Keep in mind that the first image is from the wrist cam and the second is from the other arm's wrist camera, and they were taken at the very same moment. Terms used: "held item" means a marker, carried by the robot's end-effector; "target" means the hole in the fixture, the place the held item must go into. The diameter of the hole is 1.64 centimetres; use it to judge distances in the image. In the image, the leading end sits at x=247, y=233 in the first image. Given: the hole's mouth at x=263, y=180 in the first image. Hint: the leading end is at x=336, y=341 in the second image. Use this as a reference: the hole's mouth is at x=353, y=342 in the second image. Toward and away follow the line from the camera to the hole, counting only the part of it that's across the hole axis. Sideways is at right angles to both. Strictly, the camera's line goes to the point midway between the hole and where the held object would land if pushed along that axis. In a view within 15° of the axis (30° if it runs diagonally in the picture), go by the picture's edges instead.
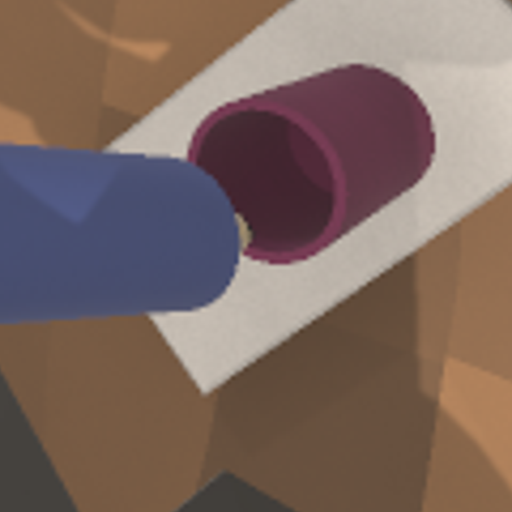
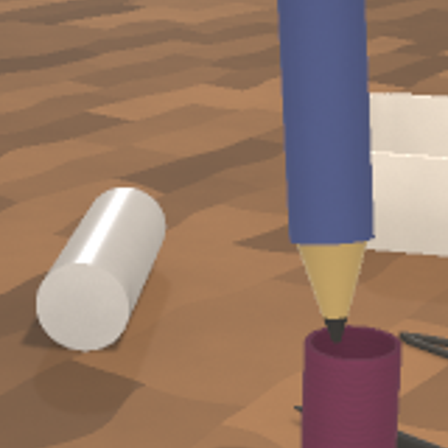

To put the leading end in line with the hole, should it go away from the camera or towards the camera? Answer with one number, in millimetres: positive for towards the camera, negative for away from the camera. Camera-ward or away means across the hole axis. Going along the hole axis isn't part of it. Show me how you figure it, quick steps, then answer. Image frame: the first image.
The first image: leading end at x=247, y=233, hole at x=263, y=180
The second image: leading end at x=336, y=341, hole at x=353, y=342
Let g be the gap along the axis, d the offset away from the first image's camera, and s the offset downward in the first image
s ≈ 4.1 mm
In the first image it looks 4.9 mm out along the axis: 0.32 g + 0.95 d - 0.03 s = 4.9
In the second image it looks 0.0 mm out along the axis: 0.93 g - 0.11 d - 0.35 s = 0.0
Solving: g = 2.1 mm, d = 4.6 mm
Final answer: 4.6

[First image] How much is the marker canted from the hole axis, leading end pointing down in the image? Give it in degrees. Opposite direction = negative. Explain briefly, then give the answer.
Leading end at x=247, y=233
50 mm back along its center line: x=21, y=231
If it were straight, that would be at x=85, y=327
The difference has a component of 114.7 px up in the image
At about 11.92 px/mm, that's 114.7 / 11.92 = 9.6 mm
Its rear end leans asin(9.6 / 50) = 11° that way, so its leading end points down in the image
Final answer: 11

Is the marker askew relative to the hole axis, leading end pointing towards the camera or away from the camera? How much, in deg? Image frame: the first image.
towards, 2°
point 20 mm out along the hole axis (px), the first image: x=210, y=206
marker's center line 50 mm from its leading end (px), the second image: x=324, y=72
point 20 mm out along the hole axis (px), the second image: x=357, y=243
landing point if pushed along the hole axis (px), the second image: x=336, y=352
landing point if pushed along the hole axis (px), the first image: x=252, y=230

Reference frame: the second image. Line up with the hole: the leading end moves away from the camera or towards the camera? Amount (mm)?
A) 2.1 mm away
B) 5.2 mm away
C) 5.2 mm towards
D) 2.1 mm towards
B

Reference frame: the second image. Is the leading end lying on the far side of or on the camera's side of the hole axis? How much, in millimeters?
camera's side, 5.2 mm

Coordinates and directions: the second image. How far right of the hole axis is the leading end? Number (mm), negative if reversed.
-3.2

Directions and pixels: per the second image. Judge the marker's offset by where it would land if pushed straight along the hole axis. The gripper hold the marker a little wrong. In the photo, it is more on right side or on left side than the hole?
Left side
